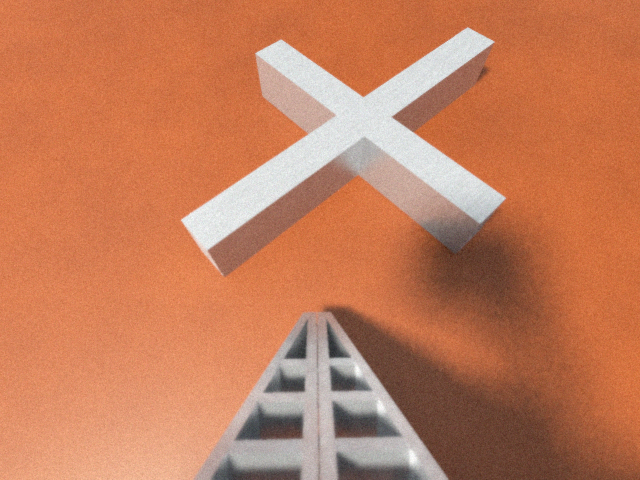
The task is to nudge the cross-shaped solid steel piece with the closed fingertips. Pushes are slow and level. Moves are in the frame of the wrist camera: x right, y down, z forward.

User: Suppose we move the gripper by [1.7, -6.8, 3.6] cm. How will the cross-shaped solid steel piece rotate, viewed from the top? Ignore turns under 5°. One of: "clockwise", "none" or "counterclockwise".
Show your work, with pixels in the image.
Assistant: The push goes from [317, 332] to [360, 142].
In the image, it goes mostly up.
The center of mass is at [360, 137].
The push's line passes through the center of mass.
Pushing up, through the center of mass, slides it with almost no turn.
Answer: none

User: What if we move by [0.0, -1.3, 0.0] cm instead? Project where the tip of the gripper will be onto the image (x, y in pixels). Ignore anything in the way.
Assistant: [317, 290]

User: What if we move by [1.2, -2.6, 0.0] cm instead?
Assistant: [356, 246]

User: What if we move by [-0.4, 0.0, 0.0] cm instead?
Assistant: [303, 333]
